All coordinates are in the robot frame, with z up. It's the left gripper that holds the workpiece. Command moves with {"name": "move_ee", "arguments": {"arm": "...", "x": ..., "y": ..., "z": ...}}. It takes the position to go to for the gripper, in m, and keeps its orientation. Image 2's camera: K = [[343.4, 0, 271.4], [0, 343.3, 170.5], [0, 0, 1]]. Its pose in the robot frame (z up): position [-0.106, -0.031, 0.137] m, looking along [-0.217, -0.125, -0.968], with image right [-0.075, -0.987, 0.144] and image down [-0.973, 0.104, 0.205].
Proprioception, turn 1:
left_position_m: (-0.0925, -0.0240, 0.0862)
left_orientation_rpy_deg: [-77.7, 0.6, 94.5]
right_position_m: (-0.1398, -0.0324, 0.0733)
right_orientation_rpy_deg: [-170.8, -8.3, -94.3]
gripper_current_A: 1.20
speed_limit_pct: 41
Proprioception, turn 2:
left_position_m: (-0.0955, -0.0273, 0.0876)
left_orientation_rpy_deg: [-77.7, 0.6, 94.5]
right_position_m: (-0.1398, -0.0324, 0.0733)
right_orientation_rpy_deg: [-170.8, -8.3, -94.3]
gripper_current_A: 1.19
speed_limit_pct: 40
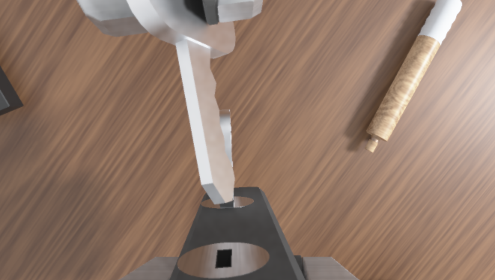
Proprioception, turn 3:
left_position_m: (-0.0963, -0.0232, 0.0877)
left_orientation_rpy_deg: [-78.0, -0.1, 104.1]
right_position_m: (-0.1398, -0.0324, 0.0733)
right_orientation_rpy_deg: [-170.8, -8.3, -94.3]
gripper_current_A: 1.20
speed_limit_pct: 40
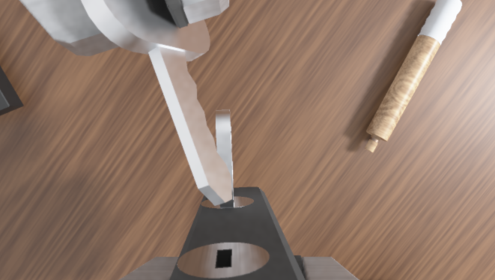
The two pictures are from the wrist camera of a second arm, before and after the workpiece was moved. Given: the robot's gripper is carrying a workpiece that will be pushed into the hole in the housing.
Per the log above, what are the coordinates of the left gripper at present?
(-0.0963, -0.0232, 0.0877)
